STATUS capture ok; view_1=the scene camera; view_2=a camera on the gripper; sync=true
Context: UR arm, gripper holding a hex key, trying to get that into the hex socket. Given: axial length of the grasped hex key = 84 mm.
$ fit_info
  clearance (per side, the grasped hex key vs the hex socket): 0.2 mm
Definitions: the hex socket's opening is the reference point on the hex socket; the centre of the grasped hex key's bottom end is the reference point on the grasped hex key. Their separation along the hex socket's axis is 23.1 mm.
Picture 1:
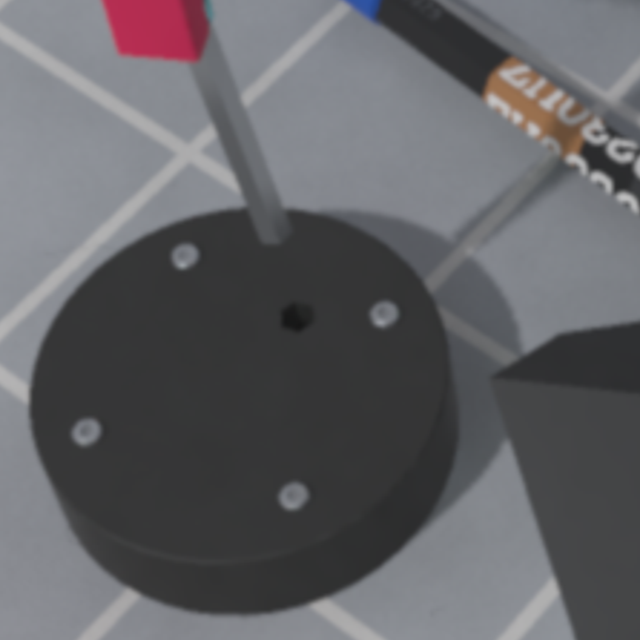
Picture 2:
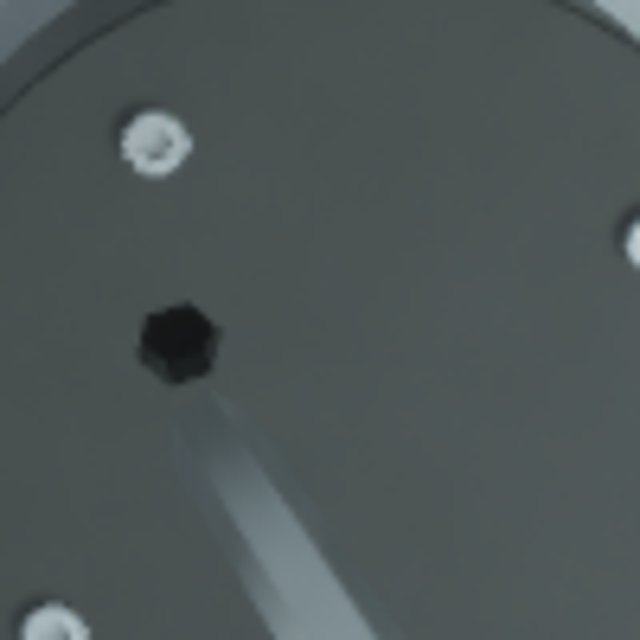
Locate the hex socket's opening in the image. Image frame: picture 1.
(297, 316)
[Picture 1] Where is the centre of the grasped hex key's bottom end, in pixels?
(274, 230)
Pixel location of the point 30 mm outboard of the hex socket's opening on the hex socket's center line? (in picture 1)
(266, 198)
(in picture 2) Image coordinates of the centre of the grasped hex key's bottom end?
(208, 434)
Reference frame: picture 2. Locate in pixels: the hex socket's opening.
(179, 344)
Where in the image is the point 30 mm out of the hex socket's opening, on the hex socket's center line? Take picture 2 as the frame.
(203, 471)
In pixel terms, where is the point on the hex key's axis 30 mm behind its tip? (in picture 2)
(312, 596)
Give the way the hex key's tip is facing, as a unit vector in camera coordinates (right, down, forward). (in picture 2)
[-0.19, -0.31, 0.93]
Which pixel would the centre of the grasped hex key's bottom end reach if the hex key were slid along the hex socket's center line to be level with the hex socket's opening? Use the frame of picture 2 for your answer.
(189, 340)
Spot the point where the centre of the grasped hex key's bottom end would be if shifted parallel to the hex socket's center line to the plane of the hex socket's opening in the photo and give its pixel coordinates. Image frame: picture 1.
(298, 320)
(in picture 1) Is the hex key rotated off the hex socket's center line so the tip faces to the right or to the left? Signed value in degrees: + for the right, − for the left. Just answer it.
4
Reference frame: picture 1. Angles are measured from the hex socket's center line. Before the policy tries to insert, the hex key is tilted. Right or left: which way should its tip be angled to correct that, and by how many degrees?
Left, 4 degrees
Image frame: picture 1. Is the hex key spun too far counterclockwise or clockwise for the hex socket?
Counterclockwise
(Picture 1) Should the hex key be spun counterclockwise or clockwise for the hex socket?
Clockwise
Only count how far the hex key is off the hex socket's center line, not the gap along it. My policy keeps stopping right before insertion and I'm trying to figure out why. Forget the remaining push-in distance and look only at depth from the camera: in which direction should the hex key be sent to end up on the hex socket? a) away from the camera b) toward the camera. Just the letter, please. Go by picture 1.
a
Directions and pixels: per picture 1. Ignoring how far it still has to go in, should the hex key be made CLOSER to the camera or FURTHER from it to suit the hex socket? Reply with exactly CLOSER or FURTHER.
FURTHER
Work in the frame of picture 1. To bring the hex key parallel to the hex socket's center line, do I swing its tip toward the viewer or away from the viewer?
toward
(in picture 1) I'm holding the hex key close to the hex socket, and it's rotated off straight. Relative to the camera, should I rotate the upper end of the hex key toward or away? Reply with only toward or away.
away
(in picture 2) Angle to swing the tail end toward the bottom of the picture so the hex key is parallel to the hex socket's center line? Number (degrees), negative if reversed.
-1
